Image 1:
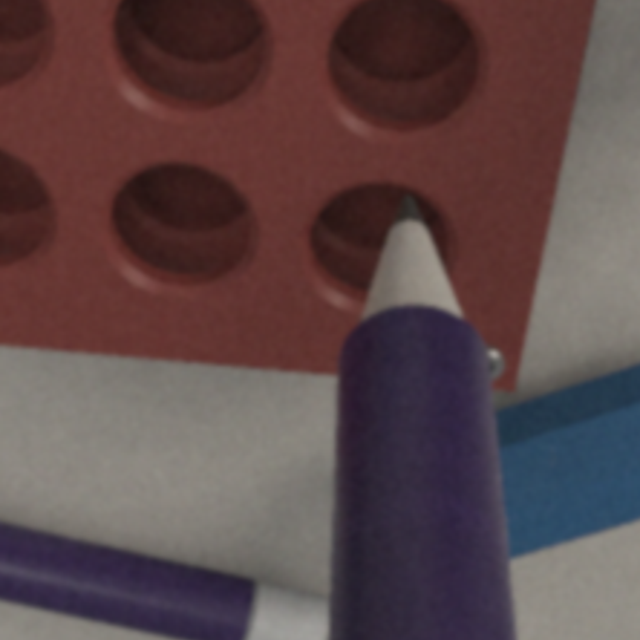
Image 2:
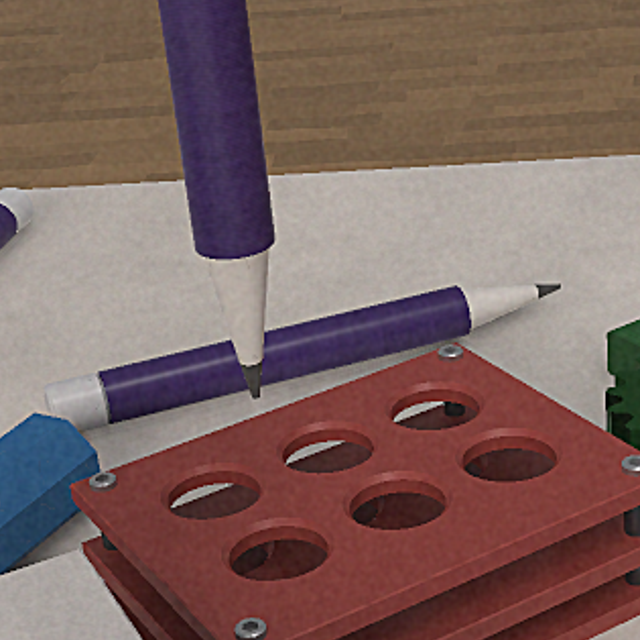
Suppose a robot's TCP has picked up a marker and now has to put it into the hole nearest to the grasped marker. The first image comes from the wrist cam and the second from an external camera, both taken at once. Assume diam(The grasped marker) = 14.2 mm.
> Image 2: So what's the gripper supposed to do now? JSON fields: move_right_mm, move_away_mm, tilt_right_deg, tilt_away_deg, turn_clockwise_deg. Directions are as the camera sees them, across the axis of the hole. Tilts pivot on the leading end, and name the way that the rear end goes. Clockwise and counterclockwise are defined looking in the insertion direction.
{"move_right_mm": 0.2, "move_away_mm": -0.4, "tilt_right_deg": 0, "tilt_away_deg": 0, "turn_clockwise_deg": 0}
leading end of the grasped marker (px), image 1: (407, 201)
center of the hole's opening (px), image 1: (403, 68)
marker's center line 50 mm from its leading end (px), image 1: (417, 505)
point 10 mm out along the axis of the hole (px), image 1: (404, 103)
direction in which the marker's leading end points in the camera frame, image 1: [0.01, -0.59, 0.81]
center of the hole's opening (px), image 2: (277, 548)
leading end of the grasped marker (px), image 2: (256, 397)
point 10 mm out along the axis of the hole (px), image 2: (271, 504)
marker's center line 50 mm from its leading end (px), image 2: (220, 136)
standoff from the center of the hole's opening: 33.0 mm
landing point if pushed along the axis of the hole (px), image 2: (276, 547)
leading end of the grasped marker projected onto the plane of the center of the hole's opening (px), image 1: (403, 71)
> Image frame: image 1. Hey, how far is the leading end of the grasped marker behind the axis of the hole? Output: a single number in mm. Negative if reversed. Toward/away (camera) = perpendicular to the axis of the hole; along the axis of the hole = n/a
0.4
